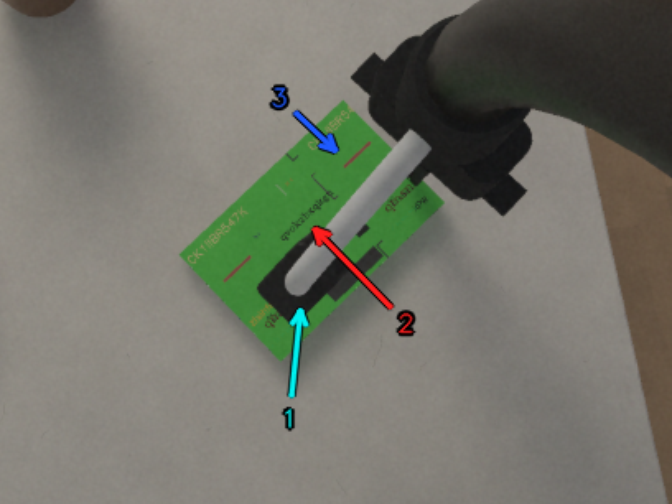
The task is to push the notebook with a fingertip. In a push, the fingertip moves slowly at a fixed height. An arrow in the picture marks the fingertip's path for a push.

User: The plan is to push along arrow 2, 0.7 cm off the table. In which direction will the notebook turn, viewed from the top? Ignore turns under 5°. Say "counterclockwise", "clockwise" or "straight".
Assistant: straight
